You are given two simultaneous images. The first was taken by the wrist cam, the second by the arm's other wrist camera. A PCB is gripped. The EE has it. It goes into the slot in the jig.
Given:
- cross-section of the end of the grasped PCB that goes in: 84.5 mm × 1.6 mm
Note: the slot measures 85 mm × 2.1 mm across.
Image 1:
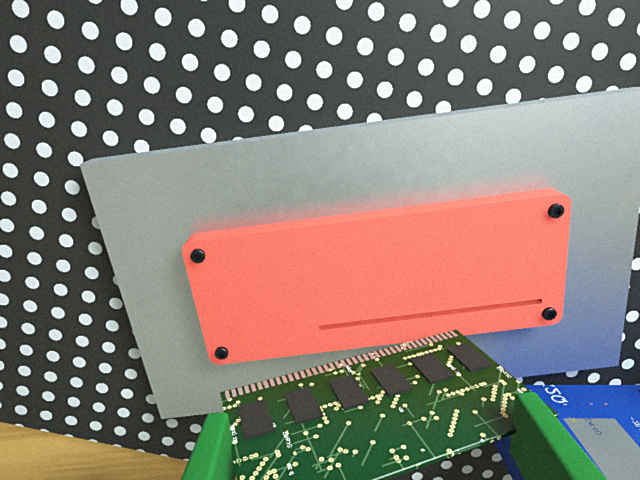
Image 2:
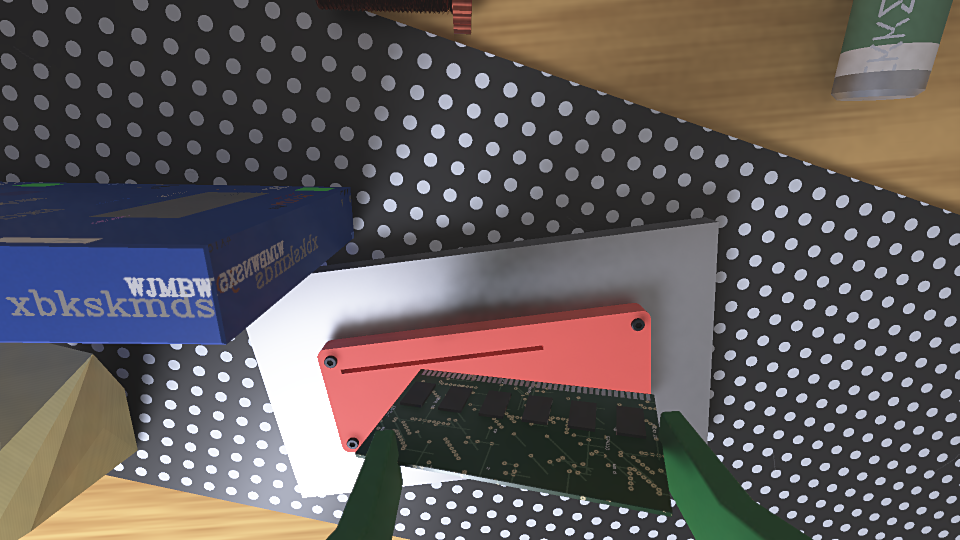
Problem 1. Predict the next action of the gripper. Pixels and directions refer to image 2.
Swing the PCB's tail end 18 deg to the right, pivoting on its leading end. Turn it 3 deg anticlockwise, as seen from its tail end. Shift the PCB 33 mm to the left and 3 mm away from the viewer. Then guide it straight in.
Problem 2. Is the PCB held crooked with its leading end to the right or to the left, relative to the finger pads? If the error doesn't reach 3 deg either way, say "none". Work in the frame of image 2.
right
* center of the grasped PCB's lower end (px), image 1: [347, 359]
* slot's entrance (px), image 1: [429, 314]
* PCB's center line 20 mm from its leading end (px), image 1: [373, 397]
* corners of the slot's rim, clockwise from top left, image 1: [322, 325], [537, 299], [537, 304], [323, 329]
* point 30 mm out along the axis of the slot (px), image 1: [453, 362]
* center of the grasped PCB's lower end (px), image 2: [527, 382]
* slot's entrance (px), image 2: [441, 359]
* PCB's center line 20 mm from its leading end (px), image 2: [516, 417]
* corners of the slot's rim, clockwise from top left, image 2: [344, 369], [539, 345], [539, 350], [345, 373]
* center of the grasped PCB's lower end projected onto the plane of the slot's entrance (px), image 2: [521, 351]
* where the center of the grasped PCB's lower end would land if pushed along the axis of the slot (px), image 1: [342, 324]
